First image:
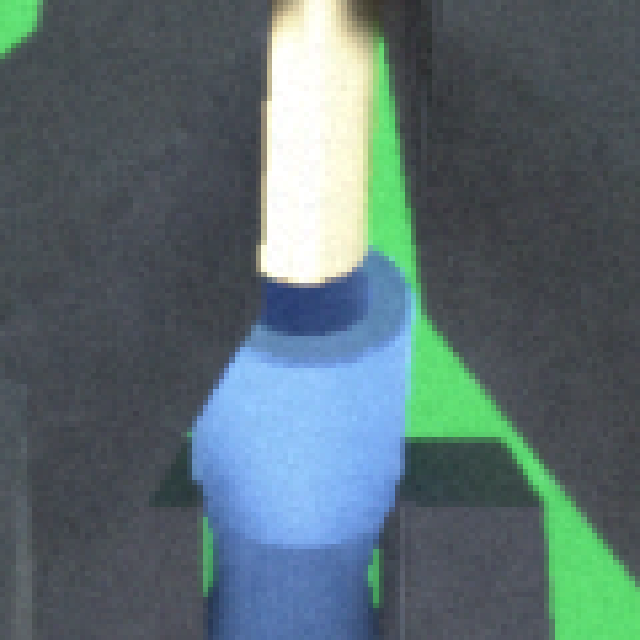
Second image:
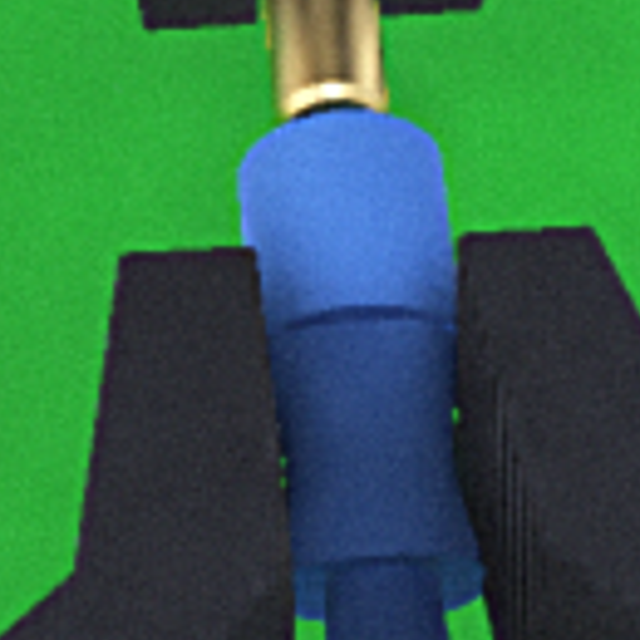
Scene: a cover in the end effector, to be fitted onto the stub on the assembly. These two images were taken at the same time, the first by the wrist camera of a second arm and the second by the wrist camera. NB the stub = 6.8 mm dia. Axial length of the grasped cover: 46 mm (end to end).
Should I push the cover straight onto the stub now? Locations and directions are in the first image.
Yes. It's lined up and straight, so slide it straight on.
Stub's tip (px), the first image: [302, 248]
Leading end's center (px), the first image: [303, 291]
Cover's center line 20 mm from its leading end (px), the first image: [291, 567]
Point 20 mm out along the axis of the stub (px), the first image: [290, 532]
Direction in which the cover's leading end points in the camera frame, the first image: [0.00, -0.86, -0.50]
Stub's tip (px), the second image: [332, 127]
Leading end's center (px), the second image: [339, 167]
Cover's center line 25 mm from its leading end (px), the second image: [378, 564]
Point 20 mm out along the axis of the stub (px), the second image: [362, 431]
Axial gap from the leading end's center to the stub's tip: 2.8 mm
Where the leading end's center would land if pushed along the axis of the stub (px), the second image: [335, 127]
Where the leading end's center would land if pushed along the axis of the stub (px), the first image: [305, 248]
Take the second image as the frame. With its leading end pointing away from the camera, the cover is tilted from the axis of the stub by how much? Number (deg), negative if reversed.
0
